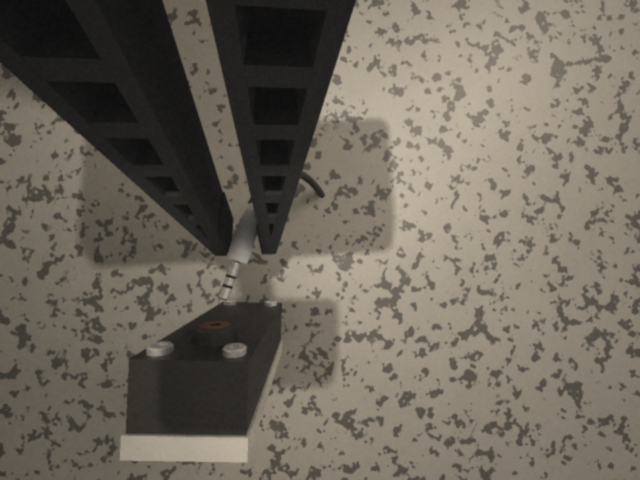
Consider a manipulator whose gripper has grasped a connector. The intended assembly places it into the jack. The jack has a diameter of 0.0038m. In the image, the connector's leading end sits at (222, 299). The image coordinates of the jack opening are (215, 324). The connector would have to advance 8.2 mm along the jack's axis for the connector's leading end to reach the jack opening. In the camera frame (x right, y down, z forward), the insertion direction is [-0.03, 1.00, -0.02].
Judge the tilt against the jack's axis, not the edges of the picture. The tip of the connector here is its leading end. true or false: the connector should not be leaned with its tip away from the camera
false
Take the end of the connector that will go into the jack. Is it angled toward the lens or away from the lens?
Toward the lens
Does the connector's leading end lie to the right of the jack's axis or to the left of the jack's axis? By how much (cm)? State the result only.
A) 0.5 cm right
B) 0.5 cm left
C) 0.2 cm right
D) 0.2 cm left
C
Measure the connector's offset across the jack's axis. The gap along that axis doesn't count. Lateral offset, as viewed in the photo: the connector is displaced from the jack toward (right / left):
Right
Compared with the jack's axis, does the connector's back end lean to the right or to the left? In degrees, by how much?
right, 17.2°
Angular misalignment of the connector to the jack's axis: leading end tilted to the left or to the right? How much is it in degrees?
left, 17.2°
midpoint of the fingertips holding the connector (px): (247, 236)
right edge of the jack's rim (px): (221, 324)
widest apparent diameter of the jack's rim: 12 px
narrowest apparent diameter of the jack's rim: 3 px
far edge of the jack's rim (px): (215, 323)
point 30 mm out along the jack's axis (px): (218, 236)
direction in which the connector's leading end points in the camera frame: [-0.27, 0.94, -0.22]
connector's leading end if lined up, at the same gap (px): (216, 300)
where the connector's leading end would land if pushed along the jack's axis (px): (222, 323)
